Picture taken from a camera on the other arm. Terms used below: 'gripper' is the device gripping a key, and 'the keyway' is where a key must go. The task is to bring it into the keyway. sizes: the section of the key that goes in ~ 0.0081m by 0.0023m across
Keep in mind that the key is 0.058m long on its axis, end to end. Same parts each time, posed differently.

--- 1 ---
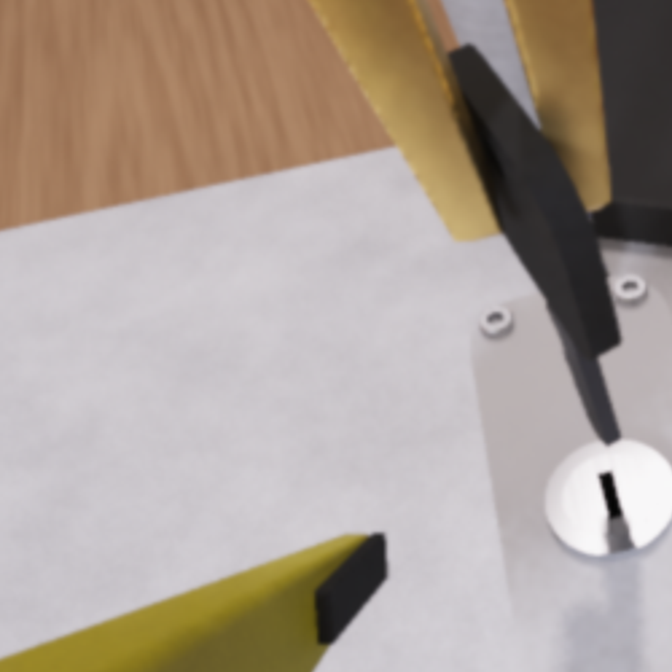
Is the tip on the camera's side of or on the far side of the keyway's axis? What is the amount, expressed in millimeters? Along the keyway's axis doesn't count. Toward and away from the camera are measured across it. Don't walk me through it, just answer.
2.3 mm to the far side
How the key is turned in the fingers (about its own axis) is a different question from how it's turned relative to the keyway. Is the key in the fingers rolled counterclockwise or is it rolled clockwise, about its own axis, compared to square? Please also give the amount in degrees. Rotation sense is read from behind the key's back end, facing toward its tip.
16 degrees counterclockwise
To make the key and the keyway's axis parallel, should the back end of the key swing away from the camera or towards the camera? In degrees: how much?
6 degrees away
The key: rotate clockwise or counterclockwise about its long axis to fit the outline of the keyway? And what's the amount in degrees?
16 degrees clockwise
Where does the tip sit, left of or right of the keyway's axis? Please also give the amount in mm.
1.1 mm right
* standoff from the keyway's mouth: 12.7 mm

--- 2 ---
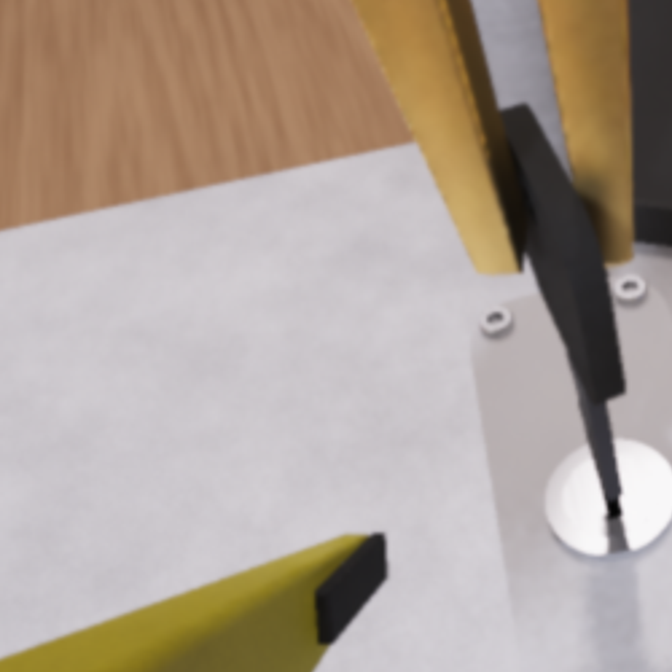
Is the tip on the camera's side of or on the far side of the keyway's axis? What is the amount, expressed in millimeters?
1.6 mm to the camera's side
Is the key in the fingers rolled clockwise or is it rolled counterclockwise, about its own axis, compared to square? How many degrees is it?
20 degrees counterclockwise
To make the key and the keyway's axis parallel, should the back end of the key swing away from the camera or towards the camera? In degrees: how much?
0 degrees
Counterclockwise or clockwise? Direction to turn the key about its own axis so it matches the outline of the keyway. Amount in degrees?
8 degrees clockwise
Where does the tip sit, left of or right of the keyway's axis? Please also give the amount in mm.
0.1 mm right
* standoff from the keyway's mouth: 4.8 mm

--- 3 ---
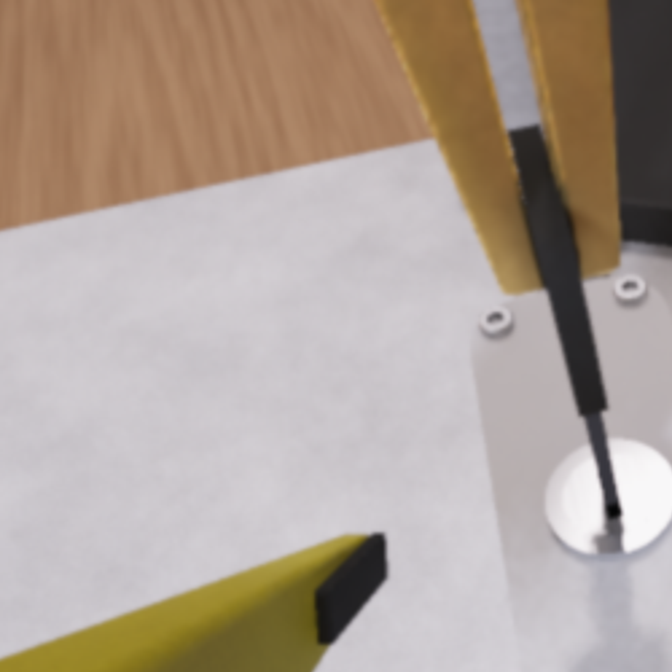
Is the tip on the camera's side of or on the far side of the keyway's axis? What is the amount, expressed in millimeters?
0.1 mm to the far side
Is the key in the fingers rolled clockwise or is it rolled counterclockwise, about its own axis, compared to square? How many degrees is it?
1 degree clockwise
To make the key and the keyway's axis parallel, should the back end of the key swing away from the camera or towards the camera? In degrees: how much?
0 degrees
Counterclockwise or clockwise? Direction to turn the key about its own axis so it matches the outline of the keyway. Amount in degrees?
0 degrees
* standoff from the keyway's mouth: 0.9 mm

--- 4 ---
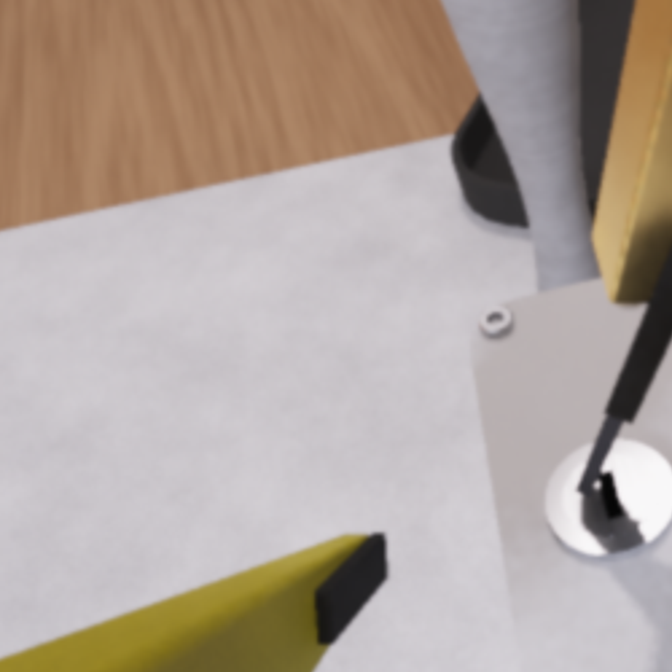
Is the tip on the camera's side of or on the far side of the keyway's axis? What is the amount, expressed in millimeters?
2.0 mm to the far side
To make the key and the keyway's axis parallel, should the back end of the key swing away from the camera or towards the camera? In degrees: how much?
8 degrees away
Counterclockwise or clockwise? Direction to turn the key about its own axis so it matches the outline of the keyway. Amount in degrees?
30 degrees counterclockwise
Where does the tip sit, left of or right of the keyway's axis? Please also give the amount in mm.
2.9 mm left
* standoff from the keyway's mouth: 1.9 mm

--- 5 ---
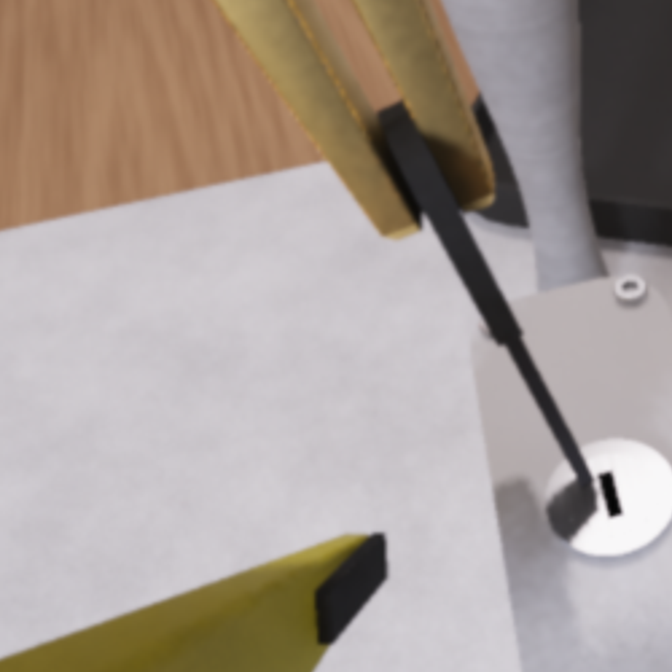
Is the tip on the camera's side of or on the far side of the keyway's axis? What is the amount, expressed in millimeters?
2.9 mm to the far side
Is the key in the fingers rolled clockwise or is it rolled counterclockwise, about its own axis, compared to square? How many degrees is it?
10 degrees counterclockwise
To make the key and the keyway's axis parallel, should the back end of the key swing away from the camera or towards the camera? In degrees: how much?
15 degrees towards
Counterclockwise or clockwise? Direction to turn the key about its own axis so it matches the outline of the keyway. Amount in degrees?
10 degrees clockwise
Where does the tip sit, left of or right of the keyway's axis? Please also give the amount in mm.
2.8 mm left
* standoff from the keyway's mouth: 0.8 mm

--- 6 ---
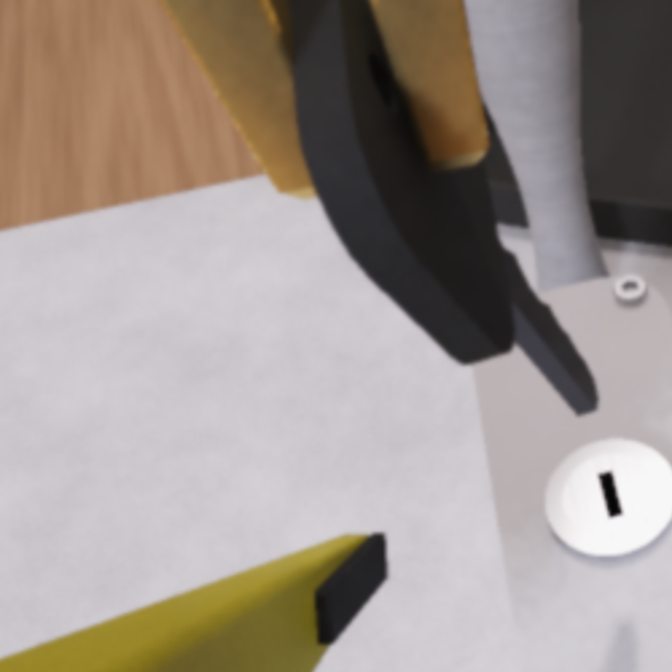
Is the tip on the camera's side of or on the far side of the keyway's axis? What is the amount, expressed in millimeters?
3.8 mm to the camera's side
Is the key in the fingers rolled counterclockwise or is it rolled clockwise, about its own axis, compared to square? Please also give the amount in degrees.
2 degrees clockwise
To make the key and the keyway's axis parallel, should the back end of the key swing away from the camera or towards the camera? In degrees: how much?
13 degrees away
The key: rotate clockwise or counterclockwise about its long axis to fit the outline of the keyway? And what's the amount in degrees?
3 degrees counterclockwise
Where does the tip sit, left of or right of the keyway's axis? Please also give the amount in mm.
0.1 mm right
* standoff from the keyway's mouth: 30.0 mm
